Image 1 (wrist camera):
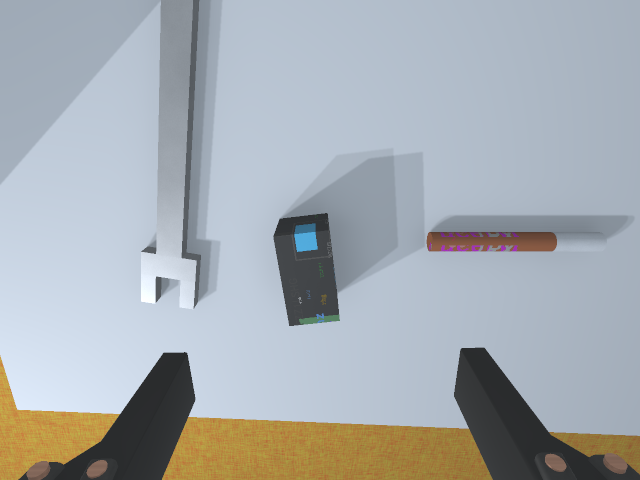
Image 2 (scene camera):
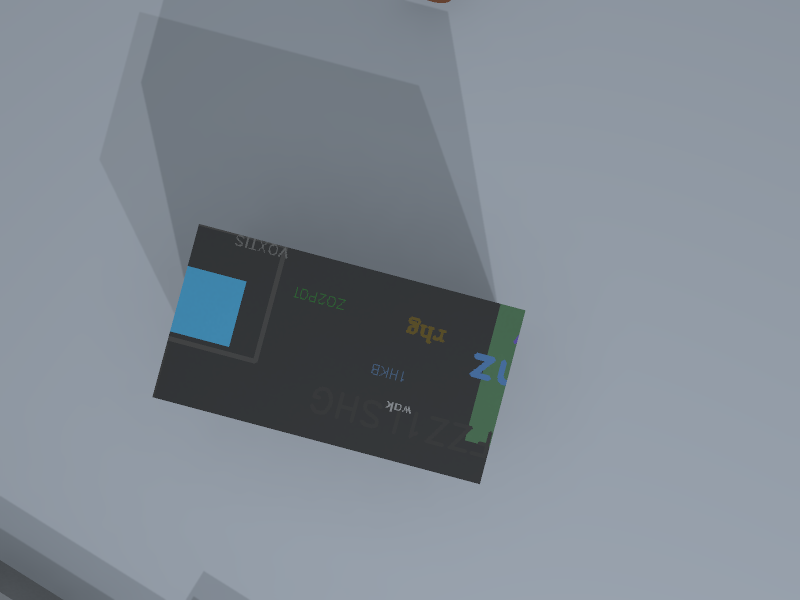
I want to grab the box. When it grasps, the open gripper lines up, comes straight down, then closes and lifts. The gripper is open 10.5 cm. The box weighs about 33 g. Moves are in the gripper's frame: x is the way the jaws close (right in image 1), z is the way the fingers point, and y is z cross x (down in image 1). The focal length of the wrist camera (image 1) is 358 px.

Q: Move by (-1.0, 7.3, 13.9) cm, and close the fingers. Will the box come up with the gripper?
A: No.

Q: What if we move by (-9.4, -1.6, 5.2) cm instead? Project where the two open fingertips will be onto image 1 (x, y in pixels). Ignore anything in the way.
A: (39, 284) and (241, 280)

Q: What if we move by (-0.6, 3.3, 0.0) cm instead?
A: (189, 439) and (434, 435)

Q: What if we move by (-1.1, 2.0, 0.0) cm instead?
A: (173, 416) and (425, 412)

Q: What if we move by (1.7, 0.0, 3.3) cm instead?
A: (248, 327) and (466, 324)
